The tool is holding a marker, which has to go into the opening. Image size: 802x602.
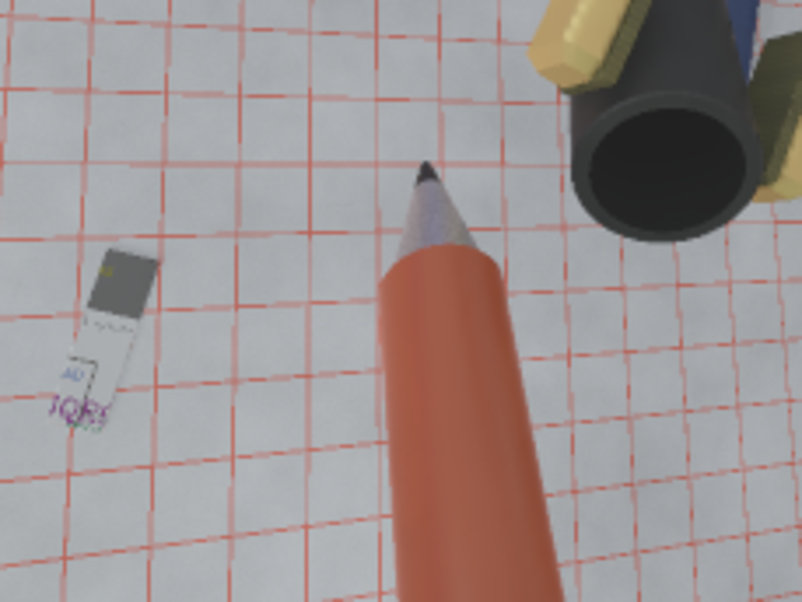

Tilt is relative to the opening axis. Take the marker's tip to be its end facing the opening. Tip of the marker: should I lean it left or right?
Right.
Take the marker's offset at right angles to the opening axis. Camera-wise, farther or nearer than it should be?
Nearer
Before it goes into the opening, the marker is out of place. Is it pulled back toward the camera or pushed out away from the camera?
Pulled back
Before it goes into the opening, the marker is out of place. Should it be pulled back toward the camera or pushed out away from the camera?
Pushed out
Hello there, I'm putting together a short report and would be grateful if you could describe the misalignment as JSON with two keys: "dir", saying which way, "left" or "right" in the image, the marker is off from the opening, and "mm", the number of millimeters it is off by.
{"dir": "left", "mm": 30}
